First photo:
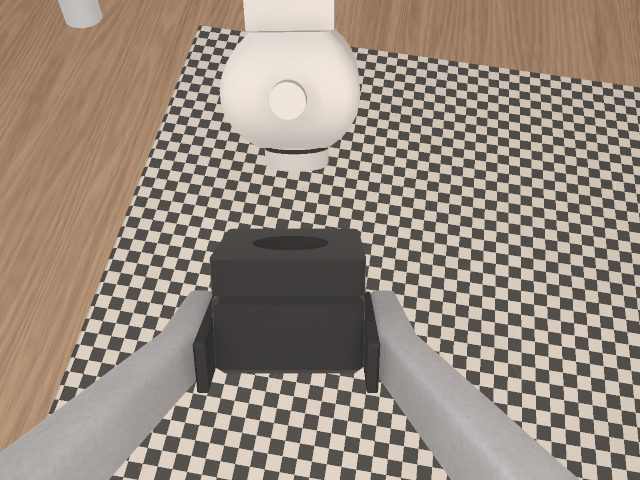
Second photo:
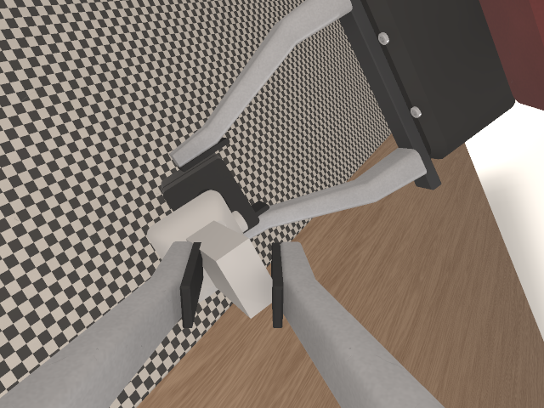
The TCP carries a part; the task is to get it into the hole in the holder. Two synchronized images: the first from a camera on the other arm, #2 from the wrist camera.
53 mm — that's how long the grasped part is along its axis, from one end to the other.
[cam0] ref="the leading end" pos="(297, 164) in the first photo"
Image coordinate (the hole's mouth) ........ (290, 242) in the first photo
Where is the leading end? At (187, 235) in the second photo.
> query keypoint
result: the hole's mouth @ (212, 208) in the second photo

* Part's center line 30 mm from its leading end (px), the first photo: (291, 17)
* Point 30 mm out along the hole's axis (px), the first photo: (288, 91)
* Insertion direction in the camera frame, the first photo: [0.00, 0.97, 0.26]
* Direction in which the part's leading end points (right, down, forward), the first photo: [0.02, 0.89, 0.45]
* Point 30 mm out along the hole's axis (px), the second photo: (226, 231)
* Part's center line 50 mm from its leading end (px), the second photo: (244, 275)
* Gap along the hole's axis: 15 mm
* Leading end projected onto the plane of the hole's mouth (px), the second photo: (184, 223)
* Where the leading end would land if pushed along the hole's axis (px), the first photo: (297, 229)
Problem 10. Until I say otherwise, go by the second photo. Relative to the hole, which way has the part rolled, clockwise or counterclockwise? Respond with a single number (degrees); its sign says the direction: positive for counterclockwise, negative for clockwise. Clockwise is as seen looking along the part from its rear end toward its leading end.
-2.7
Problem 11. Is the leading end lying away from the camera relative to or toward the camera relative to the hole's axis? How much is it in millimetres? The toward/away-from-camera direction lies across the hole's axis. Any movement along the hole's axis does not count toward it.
Away, 1 mm
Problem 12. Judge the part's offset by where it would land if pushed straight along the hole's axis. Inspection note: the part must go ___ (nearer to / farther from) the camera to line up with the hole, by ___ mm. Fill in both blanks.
Nearer to, 1 mm
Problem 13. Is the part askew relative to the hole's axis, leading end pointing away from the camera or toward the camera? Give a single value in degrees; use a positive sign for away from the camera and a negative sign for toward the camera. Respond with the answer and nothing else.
1.1
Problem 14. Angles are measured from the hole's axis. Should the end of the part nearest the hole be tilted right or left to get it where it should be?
right
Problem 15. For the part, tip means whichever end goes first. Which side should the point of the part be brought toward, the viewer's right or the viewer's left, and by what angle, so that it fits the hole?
The viewer's right, 11.7°
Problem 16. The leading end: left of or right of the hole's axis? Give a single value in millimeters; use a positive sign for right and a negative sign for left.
-11
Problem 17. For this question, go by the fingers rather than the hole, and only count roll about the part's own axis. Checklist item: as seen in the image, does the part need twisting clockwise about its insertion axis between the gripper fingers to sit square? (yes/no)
Yes
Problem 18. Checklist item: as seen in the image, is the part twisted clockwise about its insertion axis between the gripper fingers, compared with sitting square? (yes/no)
No
